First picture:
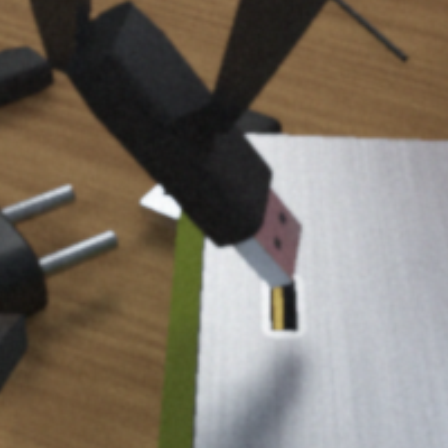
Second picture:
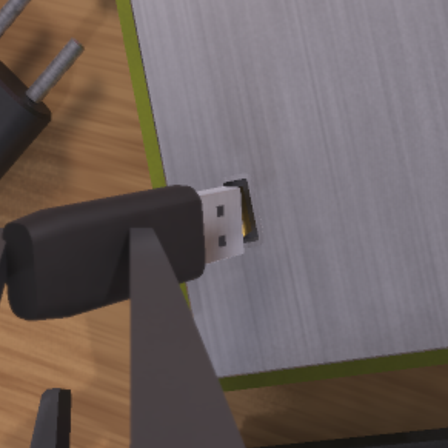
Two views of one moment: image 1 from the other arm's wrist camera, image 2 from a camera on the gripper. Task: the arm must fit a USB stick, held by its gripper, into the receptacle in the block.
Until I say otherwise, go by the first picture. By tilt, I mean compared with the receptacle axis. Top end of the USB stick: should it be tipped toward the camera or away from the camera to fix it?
away
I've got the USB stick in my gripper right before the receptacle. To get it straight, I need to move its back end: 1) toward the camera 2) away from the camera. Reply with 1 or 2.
2
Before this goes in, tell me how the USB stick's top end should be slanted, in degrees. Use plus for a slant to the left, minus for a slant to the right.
-34.2°
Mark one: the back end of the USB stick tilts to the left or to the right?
left
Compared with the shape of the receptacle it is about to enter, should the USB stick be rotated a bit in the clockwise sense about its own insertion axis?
No
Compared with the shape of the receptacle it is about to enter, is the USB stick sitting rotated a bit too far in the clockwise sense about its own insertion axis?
Yes
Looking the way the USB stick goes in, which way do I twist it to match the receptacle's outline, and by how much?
Counterclockwise, 11.0°
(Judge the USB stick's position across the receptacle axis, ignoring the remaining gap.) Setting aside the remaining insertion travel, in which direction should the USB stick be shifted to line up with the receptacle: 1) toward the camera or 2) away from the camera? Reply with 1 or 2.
2
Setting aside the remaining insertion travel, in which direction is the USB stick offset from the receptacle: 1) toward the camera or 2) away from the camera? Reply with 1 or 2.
1
